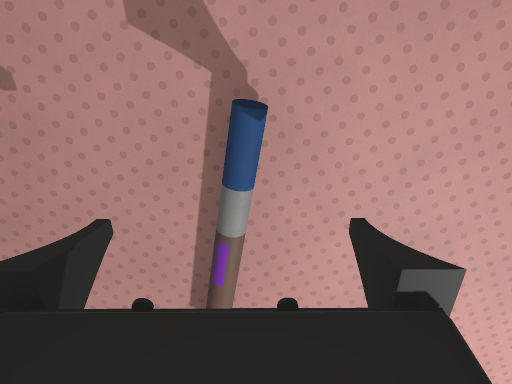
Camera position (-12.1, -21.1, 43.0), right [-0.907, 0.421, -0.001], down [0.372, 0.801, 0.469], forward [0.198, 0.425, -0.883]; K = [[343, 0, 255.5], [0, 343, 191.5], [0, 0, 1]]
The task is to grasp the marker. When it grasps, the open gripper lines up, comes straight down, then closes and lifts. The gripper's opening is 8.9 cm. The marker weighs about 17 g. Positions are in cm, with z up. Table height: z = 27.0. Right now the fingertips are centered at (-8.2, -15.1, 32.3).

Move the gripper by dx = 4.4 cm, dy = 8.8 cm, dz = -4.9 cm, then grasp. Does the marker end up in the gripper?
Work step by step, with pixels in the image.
Open fingertips: (166, 312) and (306, 312)
Their height above the table: 0.4 cm
Way in: clear.
The fingers overlap it by 1.2 cm from their tips.
Width at the pads: 1.5 cm
Once gripped, the pads press on it head-on.
Weight: about 17 g
Center of mass: (230, 232), 6.5 cm horizontally from the middle of where it's gripped
The pads can hold that.
Answer: Yes
